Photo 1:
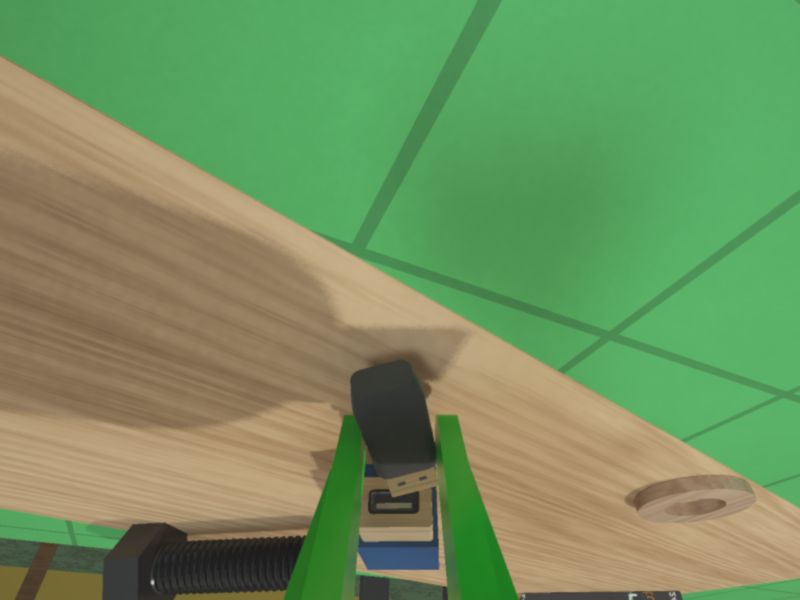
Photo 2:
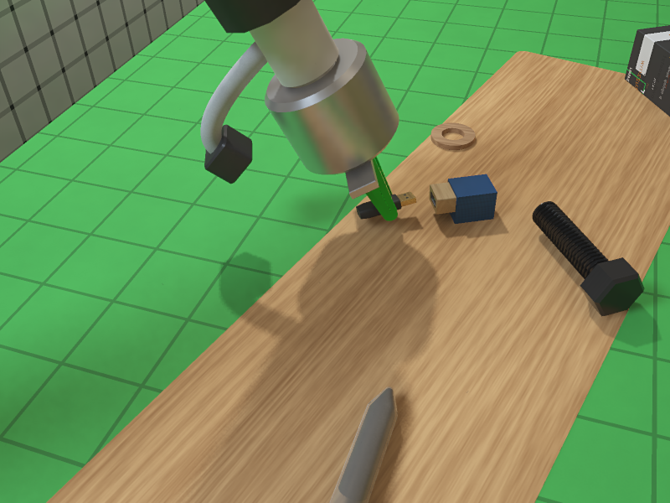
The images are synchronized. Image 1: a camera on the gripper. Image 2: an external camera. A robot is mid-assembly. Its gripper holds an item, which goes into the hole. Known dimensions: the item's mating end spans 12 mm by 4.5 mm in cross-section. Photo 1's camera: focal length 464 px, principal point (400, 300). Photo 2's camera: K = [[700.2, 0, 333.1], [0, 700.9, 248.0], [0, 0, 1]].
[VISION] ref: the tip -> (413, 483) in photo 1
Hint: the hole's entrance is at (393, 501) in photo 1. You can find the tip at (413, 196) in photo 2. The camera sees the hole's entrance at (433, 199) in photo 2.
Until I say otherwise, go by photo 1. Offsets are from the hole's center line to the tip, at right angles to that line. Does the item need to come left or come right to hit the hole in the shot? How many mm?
Left, 6.0 mm
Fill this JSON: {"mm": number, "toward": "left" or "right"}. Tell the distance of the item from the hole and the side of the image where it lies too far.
{"mm": 6.0, "toward": "right"}
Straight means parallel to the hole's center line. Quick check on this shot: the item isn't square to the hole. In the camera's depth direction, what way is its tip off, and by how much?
Toward the camera, 8°
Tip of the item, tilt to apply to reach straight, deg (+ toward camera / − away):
-8°
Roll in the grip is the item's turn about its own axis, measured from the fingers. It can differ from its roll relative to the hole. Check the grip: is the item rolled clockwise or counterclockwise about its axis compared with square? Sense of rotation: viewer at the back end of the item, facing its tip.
Counterclockwise
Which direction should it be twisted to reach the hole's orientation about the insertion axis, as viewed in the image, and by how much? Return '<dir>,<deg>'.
clockwise,12
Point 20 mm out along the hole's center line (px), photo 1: (387, 474)
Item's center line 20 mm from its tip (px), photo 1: (401, 441)
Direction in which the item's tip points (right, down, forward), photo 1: [0.16, 0.73, 0.66]
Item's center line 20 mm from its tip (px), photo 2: (388, 204)
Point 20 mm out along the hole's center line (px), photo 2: (406, 202)
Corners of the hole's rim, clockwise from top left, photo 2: (431, 191), (435, 201), (435, 207), (430, 197)
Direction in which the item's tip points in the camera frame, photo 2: [0.95, -0.28, 0.10]
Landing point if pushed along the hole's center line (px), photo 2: (430, 194)
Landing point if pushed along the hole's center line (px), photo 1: (415, 500)
